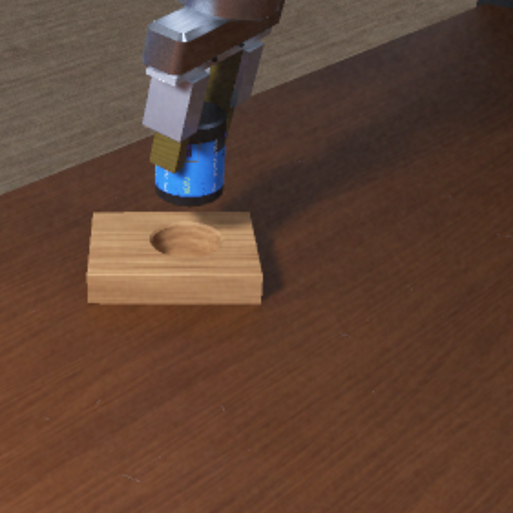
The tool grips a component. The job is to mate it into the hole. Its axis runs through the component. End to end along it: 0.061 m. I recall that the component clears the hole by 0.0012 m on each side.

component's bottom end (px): (188, 191)
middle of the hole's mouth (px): (186, 239)
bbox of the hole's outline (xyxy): [152, 223, 221, 256]
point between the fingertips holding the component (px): (188, 150)
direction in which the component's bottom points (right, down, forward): [0.05, 0.86, 0.51]
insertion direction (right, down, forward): [0.05, 0.88, 0.48]
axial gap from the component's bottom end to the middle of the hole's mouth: 38.7 mm
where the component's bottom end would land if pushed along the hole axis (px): (187, 239)
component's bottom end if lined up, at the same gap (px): (187, 191)

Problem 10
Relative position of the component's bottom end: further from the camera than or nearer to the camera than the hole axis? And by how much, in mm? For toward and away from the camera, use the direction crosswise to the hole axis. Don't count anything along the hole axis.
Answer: Unclear from this view: somewhere between 7.0 mm nearer and 5.0 mm further. A closer look or another angle would help.

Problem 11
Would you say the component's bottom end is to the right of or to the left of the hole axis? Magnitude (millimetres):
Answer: 1.0 mm right
